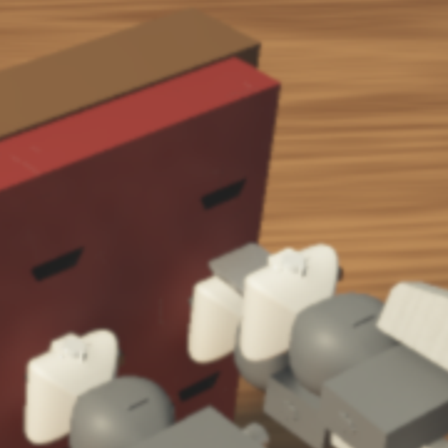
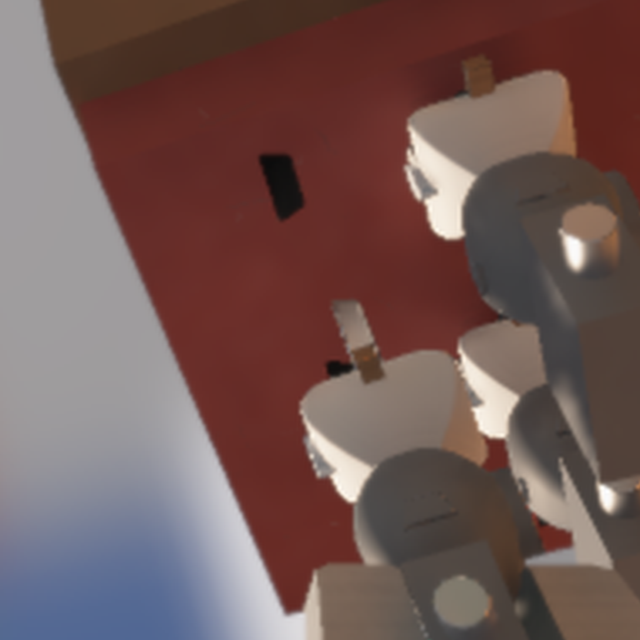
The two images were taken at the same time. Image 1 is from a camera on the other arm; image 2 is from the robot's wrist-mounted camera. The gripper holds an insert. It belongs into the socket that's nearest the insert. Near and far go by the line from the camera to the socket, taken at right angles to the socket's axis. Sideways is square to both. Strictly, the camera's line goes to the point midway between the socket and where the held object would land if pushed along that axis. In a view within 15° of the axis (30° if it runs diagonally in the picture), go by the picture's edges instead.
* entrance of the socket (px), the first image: (223, 195)
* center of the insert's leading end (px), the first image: (230, 258)
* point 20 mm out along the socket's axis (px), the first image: (318, 254)
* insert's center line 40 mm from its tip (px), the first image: (430, 410)
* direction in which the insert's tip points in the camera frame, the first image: [-0.54, -0.45, 0.71]
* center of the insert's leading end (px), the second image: (352, 320)
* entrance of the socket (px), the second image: (283, 184)
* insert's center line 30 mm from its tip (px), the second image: (463, 602)
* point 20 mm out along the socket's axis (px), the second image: (339, 331)
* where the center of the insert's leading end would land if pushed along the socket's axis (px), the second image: (320, 241)
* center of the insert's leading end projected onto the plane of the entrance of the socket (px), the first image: (178, 224)
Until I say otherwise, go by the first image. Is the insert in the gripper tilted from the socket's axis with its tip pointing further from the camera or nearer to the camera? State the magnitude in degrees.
further, 3°
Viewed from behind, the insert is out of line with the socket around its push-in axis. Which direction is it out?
Counterclockwise
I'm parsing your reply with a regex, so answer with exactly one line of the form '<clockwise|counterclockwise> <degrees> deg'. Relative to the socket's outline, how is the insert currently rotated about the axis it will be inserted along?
counterclockwise 4 deg
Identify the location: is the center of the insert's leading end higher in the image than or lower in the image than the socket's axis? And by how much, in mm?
lower, 8 mm
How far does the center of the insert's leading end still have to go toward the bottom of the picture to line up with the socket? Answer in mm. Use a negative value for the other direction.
-8
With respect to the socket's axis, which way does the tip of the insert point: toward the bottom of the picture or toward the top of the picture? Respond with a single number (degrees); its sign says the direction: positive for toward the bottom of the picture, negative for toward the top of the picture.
-3
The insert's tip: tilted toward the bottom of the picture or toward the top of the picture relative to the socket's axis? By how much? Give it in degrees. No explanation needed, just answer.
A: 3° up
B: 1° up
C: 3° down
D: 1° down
A
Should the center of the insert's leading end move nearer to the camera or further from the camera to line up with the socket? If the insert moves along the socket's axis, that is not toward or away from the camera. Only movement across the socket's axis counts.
further
